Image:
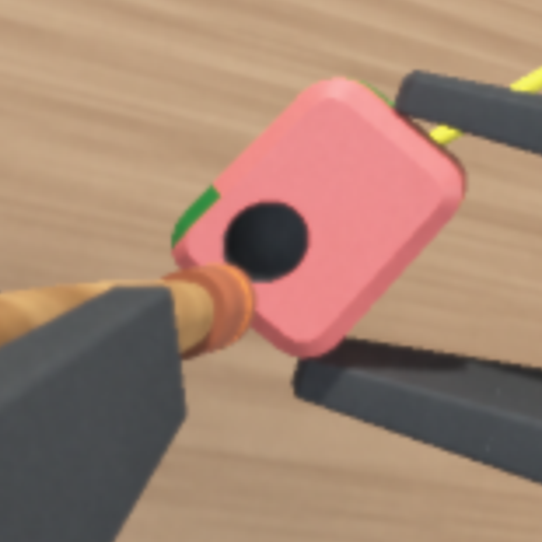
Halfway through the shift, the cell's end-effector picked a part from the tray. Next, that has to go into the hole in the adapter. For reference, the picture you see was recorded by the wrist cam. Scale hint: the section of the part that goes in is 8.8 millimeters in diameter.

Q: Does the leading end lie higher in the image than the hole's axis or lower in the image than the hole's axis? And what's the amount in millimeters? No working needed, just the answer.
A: Lower, 3.6 mm
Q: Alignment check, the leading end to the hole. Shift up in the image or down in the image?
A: Up
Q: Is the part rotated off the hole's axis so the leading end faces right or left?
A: Right
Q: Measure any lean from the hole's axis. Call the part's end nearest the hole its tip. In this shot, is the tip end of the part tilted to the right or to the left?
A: It's tilted to the right.
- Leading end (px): [227, 303]
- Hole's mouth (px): [265, 242]
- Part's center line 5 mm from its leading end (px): [201, 310]
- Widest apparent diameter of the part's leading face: 65 px
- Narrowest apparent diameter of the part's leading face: 58 px
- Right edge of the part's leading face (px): [256, 303]
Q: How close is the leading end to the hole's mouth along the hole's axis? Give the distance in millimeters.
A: Unclear when looking along the axis: about 13 to 32 mm. A look from the side would settle it.
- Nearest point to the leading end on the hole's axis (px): [220, 269]
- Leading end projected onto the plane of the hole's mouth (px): [271, 271]
